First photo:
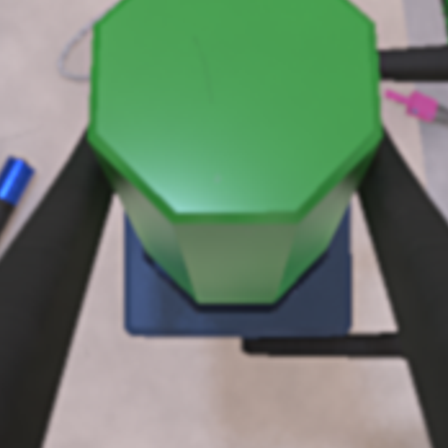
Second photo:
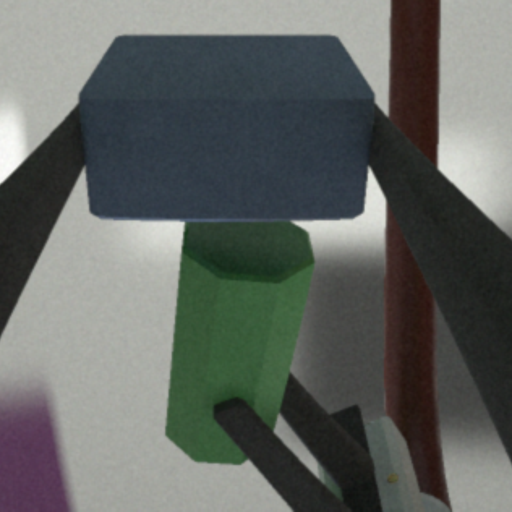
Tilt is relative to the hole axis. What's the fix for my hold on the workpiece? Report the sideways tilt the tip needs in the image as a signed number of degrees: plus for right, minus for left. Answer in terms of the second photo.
-6°
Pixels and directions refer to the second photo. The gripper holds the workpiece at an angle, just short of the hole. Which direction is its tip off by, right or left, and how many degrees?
Right, 6 degrees
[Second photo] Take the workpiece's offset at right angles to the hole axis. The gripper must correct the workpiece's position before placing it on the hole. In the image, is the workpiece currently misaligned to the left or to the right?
To the right
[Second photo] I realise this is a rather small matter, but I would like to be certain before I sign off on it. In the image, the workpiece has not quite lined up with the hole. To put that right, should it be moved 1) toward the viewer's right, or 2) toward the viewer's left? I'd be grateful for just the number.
2
